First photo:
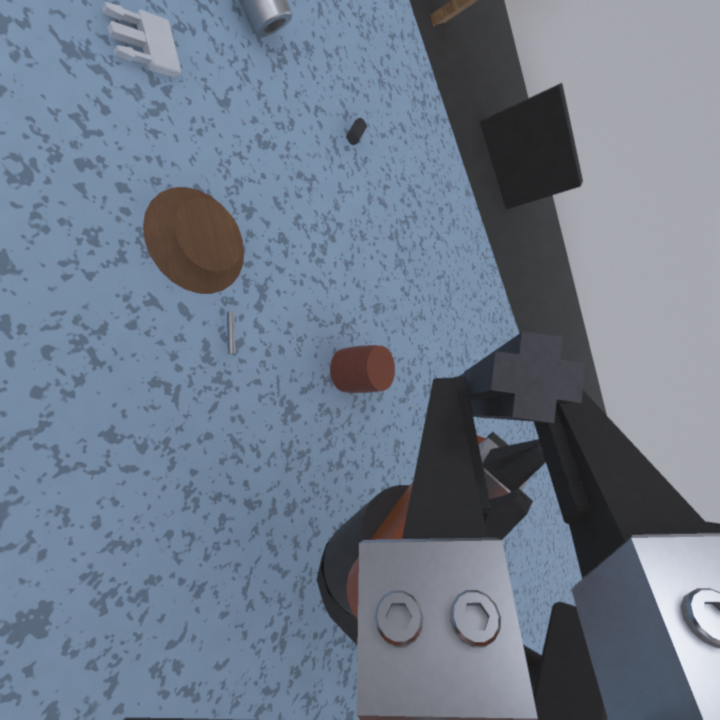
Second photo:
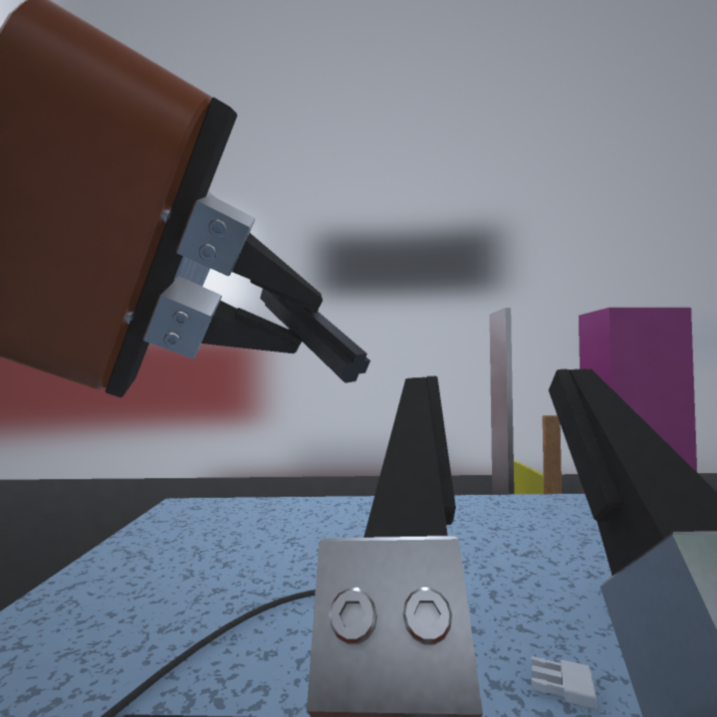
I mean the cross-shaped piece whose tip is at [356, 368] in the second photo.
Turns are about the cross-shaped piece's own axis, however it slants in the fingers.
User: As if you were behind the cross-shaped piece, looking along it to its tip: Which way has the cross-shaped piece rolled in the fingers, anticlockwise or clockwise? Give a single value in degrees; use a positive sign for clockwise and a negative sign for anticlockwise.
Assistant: 11
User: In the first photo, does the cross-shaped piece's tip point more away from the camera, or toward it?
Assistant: Away
